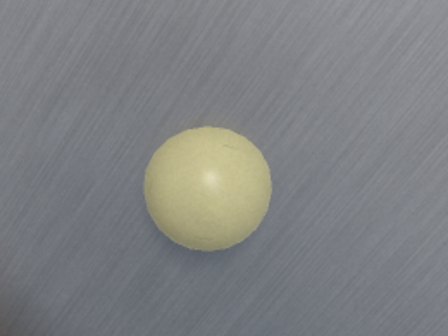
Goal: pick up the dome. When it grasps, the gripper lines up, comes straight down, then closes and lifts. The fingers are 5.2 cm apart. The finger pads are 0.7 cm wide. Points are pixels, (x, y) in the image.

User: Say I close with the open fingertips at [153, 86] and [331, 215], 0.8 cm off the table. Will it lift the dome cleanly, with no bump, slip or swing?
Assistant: No.
